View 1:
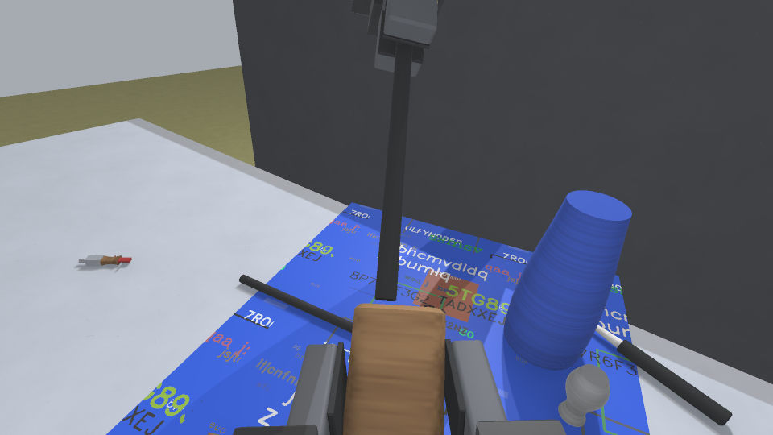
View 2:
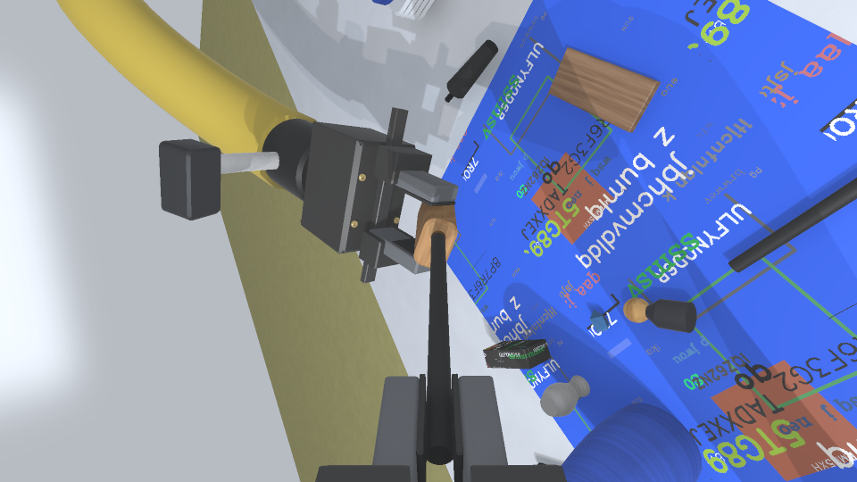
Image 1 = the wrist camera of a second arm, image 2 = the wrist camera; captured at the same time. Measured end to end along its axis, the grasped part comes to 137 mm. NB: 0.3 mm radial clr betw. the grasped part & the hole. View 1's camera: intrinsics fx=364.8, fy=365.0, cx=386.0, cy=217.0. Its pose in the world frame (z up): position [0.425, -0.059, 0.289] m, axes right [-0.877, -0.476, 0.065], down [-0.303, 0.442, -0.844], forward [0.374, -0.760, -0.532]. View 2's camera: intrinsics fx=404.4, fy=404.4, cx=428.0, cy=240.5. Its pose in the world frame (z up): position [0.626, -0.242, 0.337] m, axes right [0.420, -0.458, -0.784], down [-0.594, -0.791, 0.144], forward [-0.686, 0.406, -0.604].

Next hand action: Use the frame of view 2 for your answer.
It's lined up and straight, so slide it straight in.
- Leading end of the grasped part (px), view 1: (385, 299)
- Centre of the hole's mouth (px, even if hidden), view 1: (385, 307)
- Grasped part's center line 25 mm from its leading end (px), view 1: (390, 235)
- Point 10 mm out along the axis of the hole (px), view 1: (387, 280)
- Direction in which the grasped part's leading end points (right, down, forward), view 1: [-0.07, 0.94, -0.33]
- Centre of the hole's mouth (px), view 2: (438, 237)
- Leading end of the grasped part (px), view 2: (438, 239)
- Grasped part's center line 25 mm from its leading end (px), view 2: (438, 260)
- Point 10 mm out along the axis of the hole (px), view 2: (438, 245)
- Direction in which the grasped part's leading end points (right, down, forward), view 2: [0.02, -0.44, 0.90]
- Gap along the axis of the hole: 2.7 mm
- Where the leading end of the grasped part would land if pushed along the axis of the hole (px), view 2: (438, 237)
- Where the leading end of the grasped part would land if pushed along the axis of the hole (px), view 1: (385, 306)

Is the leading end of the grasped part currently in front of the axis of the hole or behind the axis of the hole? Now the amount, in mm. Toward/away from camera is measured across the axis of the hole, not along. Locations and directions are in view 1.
In front, 0.1 mm
